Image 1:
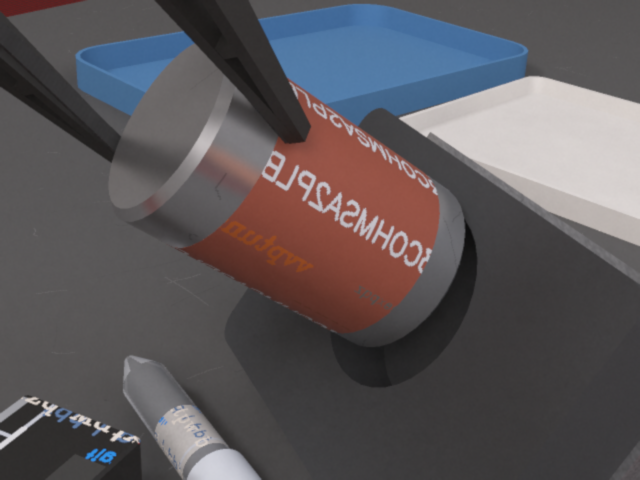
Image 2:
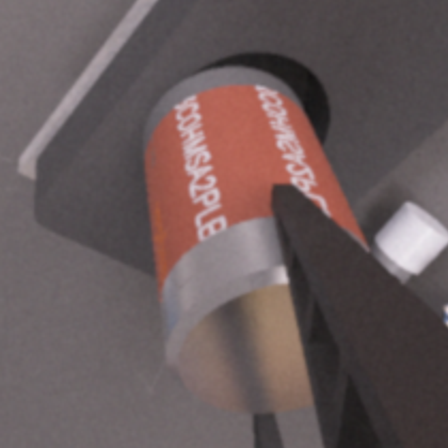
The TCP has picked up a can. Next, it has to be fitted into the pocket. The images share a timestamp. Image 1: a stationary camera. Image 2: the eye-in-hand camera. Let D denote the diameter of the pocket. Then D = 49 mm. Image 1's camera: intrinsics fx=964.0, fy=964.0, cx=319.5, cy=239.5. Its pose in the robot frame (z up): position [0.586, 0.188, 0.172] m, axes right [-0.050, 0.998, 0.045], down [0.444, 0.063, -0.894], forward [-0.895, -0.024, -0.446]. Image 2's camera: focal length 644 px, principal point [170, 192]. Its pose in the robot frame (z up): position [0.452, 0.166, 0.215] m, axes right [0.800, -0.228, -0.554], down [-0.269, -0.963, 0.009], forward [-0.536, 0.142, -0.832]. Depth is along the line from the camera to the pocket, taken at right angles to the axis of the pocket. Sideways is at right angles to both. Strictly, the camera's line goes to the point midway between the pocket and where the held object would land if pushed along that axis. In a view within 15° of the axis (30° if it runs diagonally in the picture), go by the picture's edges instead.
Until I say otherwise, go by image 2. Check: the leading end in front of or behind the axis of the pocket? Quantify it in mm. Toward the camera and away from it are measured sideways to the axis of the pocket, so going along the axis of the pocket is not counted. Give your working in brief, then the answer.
Image 2: leading end at [223, 136], pocket at [244, 133]
Image 1: leading end at [400, 266], pocket at [399, 292]
Let g be the gap along the axis, d the offset away from image 2's camera, and s the offset to the right in image 2
s ≈ -5.7 mm
In image 2 it looks -1.6 mm out along the axis: 0.59 g + 0.81 d + 0.02 s = -1.6
In image 1 it looks -5.8 mm across the axis (down is positive): 0.75 d + 0.66 s = -5.8
Solving: g = 1.2 mm, d = -2.7 mm
Final answer: 2.7 mm in front
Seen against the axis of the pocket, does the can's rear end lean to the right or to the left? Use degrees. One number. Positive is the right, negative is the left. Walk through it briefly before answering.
Leading end at [223, 136]
50 mm back along its center line: [260, 268]
If it were straight, that would be at [272, 263]
The difference has a component of 12.8 px to the left
At about 4.69 px/mm, that's 12.8 / 4.69 = 2.7 mm
Its rear end leans asin(2.7 / 50) = 3° that way, so its leading end points to the right
Final answer: -3
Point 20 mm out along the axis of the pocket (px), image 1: [341, 261]
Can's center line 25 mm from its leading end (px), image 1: [327, 222]
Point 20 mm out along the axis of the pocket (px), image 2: [263, 176]
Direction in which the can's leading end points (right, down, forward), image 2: [-0.10, -0.64, 0.77]
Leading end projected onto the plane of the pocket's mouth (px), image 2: [222, 133]
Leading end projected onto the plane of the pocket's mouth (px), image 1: [404, 268]
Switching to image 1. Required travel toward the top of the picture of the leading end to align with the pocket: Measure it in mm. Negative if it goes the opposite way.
-5.8
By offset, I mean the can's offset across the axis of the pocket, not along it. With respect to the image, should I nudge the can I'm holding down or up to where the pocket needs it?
down
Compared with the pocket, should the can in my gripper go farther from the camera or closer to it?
It should go closer to the camera.
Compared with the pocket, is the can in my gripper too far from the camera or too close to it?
It's too far from the camera.
